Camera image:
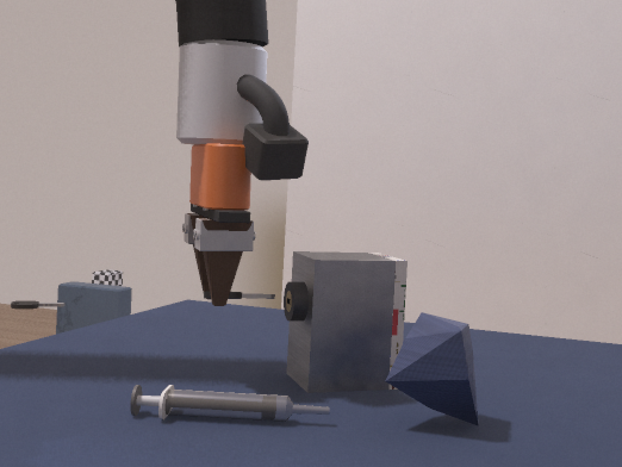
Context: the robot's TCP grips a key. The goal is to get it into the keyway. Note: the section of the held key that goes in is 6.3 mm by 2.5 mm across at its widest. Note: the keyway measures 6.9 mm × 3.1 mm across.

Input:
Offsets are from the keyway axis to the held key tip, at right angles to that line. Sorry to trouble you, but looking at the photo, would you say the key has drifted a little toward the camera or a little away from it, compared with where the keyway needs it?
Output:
away
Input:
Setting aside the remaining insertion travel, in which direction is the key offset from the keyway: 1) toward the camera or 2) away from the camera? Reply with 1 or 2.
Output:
2
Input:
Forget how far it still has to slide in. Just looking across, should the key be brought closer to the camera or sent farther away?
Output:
closer
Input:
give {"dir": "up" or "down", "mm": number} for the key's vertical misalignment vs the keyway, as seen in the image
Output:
{"dir": "up", "mm": 2.7}
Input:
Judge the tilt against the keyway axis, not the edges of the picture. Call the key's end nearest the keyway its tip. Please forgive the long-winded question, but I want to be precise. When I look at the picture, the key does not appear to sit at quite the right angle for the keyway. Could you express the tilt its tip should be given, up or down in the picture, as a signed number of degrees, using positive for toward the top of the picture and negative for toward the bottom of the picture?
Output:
+2°
